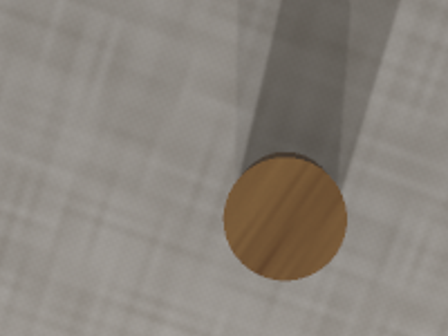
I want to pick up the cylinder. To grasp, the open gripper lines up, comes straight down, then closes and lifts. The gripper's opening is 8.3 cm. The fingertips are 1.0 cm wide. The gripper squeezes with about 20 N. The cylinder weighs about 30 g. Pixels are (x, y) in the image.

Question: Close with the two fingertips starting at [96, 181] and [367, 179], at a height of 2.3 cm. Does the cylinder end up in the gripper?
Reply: Yes.
